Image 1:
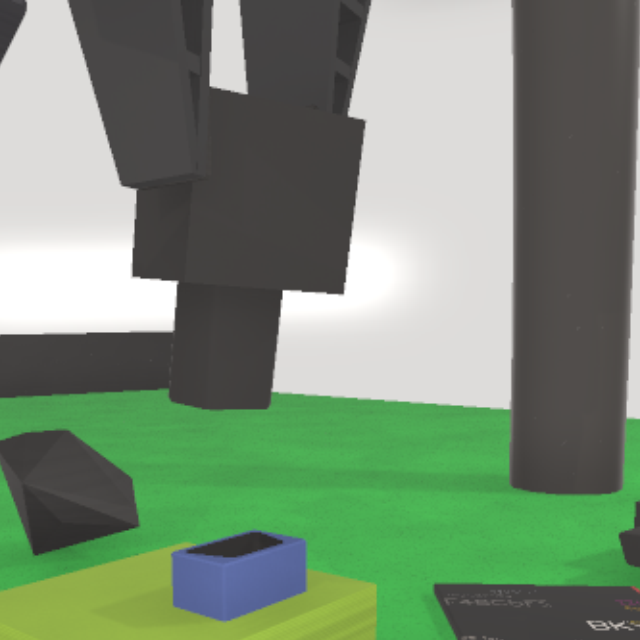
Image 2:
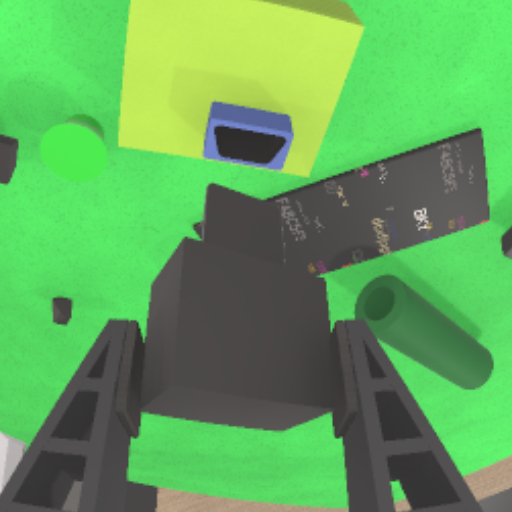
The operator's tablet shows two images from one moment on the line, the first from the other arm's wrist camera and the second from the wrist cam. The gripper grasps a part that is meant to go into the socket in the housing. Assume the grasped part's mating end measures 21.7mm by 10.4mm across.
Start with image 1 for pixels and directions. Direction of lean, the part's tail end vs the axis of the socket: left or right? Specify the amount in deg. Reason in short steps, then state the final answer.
Tip at [225, 405]
50 mm back along its center line: [250, 140]
If it were straight, that would be at [219, 144]
The difference has a component of 30.9 px right
At about 5.3 px/mm, that's 30.9 / 5.3 = 5.8 mm
Its tail end leans asin(5.8 / 50) = 7° that way, so its tip points left
Answer: 7° right

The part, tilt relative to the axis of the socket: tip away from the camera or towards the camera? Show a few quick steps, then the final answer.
If it were straight, the part would be seen about 86° from end-on
It's seen about 81° from end-on
Its tail end leans 86 - 81 = 5° towards the camera, so its tip points away from the camera
Answer: Away

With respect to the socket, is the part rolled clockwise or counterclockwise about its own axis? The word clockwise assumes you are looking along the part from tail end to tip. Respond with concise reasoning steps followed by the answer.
Across its tip, its midline runs from [181, 405] to [266, 404]
Matched to the socket, that would run from [190, 407] to [258, 402]
So it's rolled about 15° clockwise
Answer: Clockwise
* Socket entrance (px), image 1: [240, 545]
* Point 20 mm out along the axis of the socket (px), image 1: [238, 450]
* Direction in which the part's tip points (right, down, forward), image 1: [-0.08, 0.97, 0.23]
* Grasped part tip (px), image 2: [238, 205]
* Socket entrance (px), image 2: [247, 146]
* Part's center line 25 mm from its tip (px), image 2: [237, 287]
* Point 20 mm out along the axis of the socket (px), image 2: [249, 185]
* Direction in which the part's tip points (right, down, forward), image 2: [0.01, -0.80, 0.60]
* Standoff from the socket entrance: 29.5 mm
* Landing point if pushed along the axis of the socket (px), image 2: [237, 143]
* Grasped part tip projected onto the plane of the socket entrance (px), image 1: [228, 548]

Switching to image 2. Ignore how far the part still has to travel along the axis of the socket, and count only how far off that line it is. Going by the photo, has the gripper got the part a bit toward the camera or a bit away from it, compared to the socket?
A bit toward the camera, 1.0 mm.

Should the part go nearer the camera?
No
